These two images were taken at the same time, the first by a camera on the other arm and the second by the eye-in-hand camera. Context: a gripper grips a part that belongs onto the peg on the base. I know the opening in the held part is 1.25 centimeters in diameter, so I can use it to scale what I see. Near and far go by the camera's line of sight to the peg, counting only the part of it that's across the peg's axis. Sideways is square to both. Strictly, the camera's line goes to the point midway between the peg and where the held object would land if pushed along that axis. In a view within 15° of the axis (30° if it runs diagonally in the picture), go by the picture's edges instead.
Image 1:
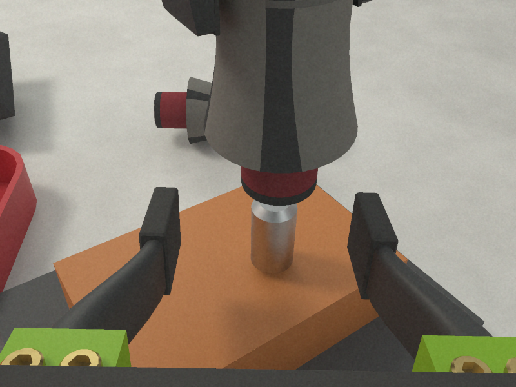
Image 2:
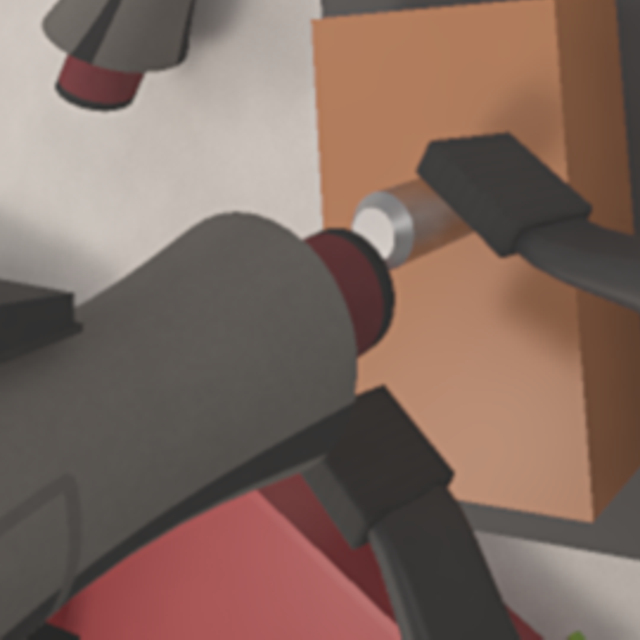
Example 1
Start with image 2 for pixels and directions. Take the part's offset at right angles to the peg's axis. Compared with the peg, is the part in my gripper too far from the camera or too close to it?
It's too close to the camera.
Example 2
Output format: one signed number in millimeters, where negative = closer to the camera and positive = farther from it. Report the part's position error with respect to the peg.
-4.5
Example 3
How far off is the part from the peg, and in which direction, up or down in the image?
5.6 mm down
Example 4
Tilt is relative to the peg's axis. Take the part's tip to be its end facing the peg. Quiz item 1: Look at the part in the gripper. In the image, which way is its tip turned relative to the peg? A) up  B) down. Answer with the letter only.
A
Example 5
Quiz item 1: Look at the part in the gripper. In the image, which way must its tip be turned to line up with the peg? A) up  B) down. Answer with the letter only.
B
